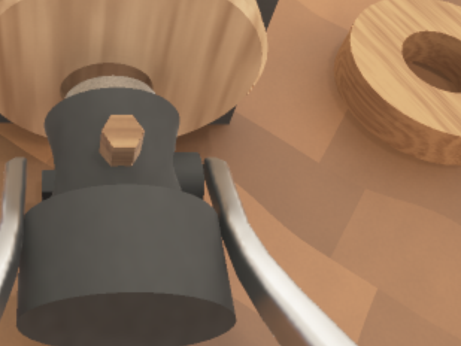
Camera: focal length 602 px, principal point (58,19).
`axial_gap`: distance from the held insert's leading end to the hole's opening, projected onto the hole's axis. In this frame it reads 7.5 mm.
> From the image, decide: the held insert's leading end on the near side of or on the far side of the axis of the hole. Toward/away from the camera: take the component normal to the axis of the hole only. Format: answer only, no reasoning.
Near side

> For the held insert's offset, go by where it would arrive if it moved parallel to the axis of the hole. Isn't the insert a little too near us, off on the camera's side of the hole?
Yes

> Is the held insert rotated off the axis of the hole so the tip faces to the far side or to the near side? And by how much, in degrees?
Near side, 1 deg

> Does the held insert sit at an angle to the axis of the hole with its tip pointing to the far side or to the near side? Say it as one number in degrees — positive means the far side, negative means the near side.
-1
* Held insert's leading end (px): (110,102)
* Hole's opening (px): (106,91)
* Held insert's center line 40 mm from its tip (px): (122,285)
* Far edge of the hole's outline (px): (107,116)
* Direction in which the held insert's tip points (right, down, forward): [0.00, -0.76, 0.66]
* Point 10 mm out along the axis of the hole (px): (108,126)
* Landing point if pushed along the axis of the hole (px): (108,75)
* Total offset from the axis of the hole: 6.4 mm
